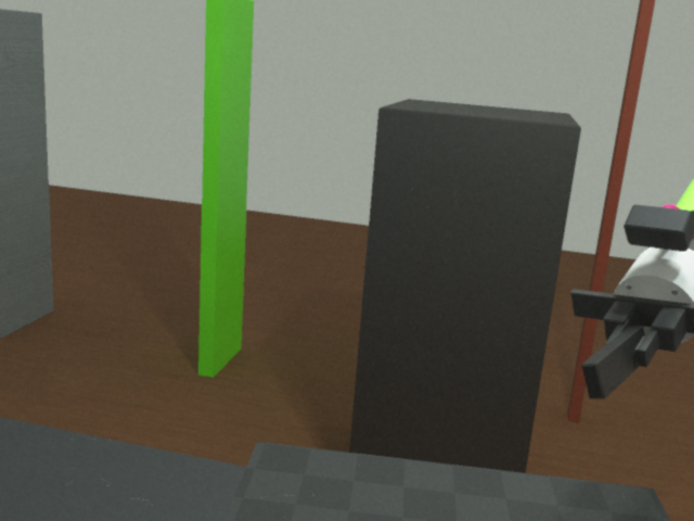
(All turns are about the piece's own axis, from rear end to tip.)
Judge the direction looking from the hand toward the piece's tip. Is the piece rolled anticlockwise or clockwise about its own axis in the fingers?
clockwise

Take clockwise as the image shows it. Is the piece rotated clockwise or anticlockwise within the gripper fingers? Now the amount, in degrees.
anticlockwise, 13°

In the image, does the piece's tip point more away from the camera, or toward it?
toward
